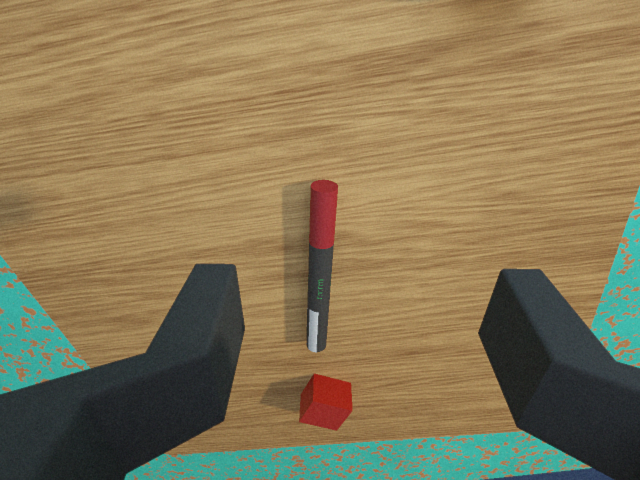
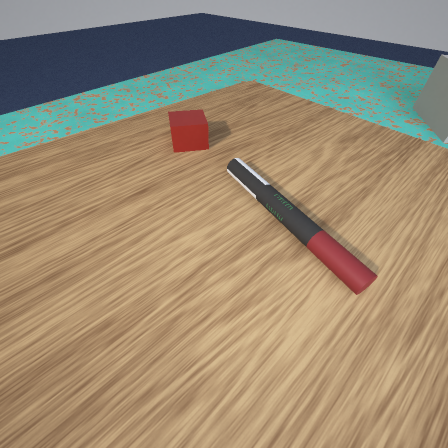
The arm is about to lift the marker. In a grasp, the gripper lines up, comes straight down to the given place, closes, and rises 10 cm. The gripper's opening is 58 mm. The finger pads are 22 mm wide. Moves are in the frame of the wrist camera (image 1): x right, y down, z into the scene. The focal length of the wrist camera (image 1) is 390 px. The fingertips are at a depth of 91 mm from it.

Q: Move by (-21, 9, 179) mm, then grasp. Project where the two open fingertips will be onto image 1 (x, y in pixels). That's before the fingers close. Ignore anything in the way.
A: (263, 272) and (346, 273)

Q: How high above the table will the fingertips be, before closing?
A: 5 mm

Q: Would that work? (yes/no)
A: yes

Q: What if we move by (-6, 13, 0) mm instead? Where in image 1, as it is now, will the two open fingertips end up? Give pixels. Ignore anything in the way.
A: (216, 353) and (464, 358)

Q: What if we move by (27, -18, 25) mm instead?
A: (347, 225) and (542, 229)
